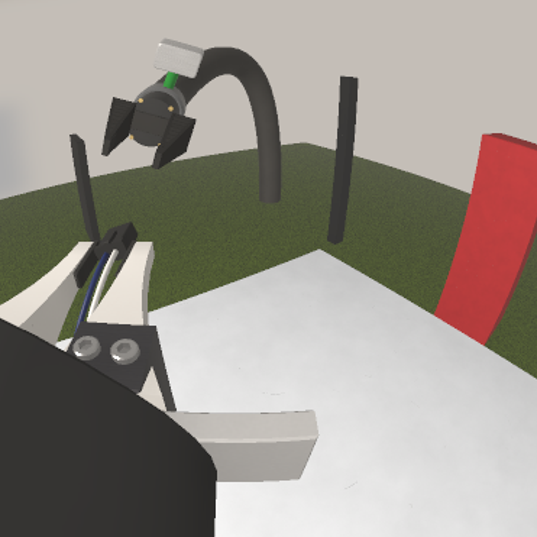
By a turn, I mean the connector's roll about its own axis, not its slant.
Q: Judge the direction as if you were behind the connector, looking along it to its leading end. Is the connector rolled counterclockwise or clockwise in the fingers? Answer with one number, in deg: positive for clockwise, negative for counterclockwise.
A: -18
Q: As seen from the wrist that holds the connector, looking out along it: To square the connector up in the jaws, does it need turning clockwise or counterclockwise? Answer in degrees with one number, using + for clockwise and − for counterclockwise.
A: 18
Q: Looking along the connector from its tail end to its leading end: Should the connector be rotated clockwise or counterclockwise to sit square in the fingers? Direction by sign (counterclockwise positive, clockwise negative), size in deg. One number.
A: -18
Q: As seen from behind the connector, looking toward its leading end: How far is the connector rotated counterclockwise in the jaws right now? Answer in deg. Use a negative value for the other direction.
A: 18
